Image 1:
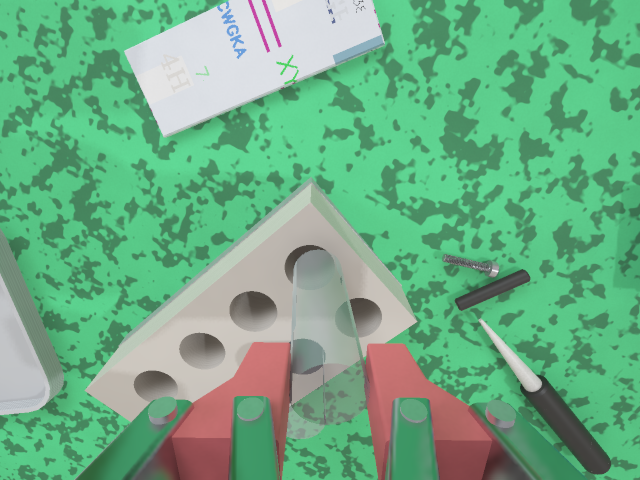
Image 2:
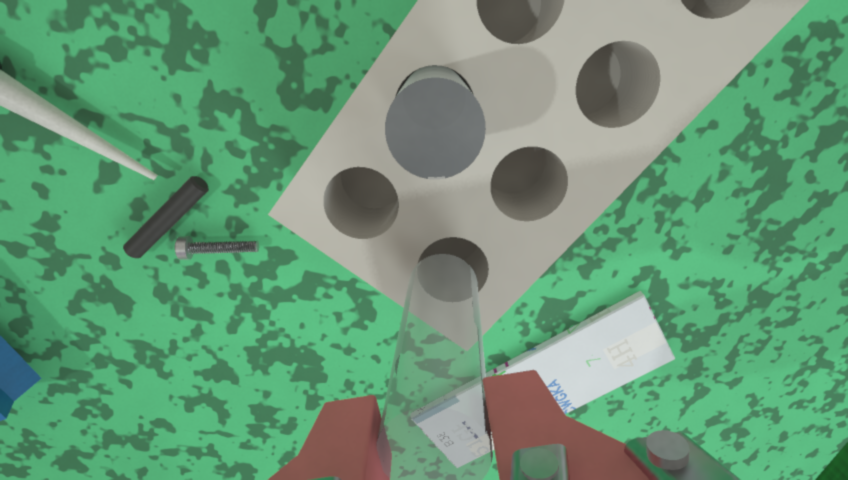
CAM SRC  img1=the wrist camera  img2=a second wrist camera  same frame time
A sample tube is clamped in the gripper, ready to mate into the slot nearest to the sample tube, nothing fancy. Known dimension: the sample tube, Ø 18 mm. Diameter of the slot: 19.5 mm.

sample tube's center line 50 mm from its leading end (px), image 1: [327, 368]
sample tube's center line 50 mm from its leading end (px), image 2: [436, 416]
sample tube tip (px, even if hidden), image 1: [317, 270]
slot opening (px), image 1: [309, 268]
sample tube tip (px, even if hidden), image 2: [443, 283]
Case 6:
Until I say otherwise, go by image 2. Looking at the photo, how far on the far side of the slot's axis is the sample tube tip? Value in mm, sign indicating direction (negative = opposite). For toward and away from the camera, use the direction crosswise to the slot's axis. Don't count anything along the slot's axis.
1.6
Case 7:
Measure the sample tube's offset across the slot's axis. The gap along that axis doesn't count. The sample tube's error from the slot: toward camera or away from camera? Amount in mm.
Away from camera, 1.6 mm.
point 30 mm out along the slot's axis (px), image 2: [457, 330]
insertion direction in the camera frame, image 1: [-0.01, -0.38, 0.93]
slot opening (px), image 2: [452, 270]
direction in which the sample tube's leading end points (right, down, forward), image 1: [-0.05, -0.39, 0.92]
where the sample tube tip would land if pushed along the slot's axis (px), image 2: [442, 276]
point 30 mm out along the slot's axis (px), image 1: [308, 312]
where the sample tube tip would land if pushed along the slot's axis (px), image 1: [317, 265]
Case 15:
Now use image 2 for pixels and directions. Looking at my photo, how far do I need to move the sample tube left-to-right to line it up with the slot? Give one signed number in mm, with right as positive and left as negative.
+2.8 mm
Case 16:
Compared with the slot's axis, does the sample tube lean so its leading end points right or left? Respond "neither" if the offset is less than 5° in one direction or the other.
neither
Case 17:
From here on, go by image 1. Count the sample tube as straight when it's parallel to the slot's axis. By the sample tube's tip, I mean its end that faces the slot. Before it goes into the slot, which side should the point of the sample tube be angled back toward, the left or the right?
It should be angled back toward the right.
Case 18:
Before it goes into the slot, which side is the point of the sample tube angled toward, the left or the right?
It's angled toward the left.
